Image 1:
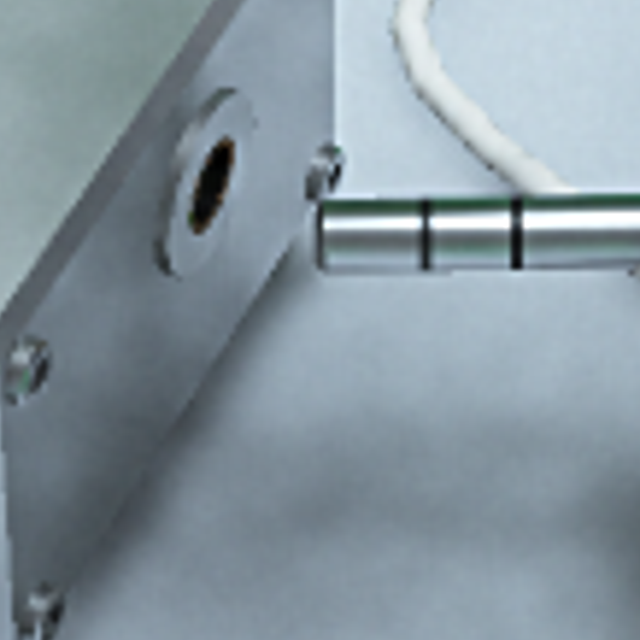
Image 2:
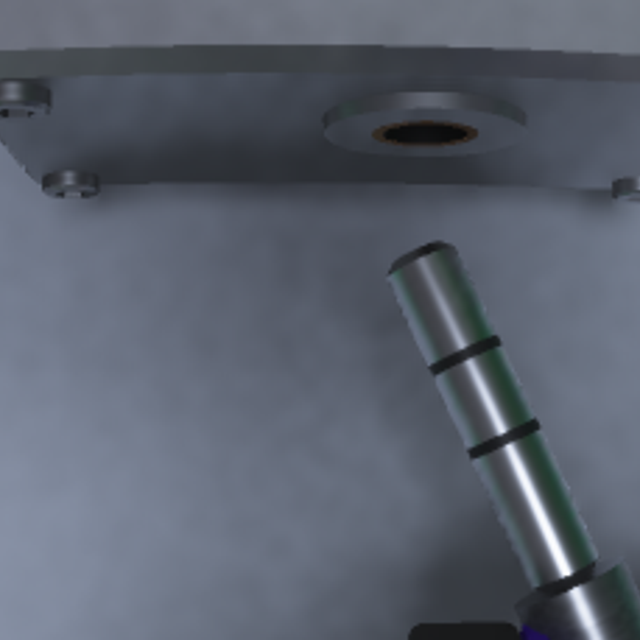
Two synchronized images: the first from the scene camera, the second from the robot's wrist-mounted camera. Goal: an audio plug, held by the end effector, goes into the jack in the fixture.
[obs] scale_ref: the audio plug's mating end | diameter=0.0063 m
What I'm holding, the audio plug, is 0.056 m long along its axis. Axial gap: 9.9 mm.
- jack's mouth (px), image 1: (211, 185)
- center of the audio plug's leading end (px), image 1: (313, 236)
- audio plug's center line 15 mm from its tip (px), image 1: (492, 233)
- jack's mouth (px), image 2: (425, 134)
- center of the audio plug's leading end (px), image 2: (416, 252)
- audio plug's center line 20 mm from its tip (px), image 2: (519, 472)
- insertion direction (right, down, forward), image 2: [0.00, -1.00, -0.04]
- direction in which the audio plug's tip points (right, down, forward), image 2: [-0.42, -0.91, 0.01]
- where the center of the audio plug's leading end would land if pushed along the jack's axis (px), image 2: (414, 136)
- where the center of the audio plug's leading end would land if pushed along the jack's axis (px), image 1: (207, 200)
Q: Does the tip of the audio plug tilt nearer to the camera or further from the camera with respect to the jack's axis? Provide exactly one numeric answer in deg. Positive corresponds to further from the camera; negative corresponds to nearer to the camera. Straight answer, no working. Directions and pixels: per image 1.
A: -15
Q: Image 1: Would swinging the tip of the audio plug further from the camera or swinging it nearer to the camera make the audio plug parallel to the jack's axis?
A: further
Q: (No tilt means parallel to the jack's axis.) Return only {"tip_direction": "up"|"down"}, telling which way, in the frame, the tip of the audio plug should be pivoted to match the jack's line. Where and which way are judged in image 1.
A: {"tip_direction": "up"}
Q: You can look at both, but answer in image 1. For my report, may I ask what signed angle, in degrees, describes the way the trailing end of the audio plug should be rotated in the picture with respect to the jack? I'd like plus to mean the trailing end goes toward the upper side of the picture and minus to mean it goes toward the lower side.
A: -20°
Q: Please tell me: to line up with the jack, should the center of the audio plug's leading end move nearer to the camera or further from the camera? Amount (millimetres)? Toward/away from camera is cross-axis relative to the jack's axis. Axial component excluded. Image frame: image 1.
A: nearer, 0.3 mm
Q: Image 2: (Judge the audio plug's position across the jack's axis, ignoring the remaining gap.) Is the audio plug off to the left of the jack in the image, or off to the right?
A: It's off to the left.
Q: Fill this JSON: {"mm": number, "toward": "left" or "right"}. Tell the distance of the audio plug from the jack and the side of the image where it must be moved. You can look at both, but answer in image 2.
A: {"mm": 0.9, "toward": "right"}
